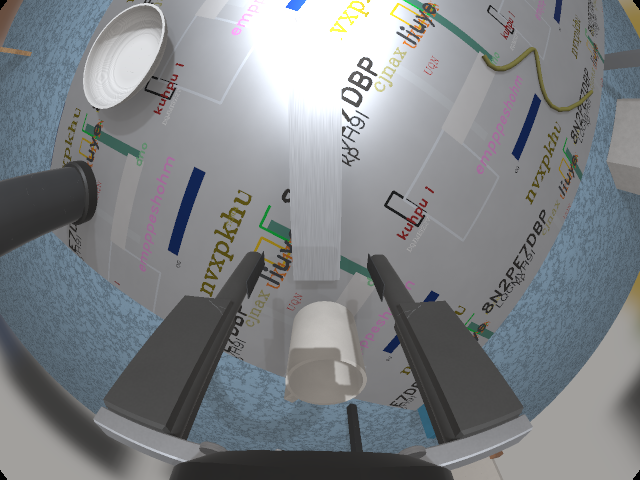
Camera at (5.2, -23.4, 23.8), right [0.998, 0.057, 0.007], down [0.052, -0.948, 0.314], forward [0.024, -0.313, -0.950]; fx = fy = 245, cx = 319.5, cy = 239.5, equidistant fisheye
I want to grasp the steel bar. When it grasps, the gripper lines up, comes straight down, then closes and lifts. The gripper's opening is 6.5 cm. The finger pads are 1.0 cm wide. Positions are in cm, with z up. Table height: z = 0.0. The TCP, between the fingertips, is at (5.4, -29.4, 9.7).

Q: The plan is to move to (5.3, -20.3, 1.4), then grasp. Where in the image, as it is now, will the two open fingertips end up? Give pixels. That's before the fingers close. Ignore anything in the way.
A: (284, 127) and (357, 129)

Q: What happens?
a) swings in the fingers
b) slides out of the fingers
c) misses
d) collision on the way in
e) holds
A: a

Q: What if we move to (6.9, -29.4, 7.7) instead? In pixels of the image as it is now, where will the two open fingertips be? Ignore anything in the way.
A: (290, 248) and (381, 250)

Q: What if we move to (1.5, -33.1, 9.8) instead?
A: (214, 303) and (304, 308)

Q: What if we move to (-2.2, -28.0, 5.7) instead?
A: (187, 217) and (261, 217)

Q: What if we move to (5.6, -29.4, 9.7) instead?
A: (268, 258) and (371, 260)

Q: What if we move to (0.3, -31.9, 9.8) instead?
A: (196, 287) and (285, 293)

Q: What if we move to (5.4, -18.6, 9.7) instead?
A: (269, 81) and (382, 84)

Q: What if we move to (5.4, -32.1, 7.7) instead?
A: (270, 282) and (357, 283)

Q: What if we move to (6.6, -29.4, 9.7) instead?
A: (282, 259) and (384, 261)
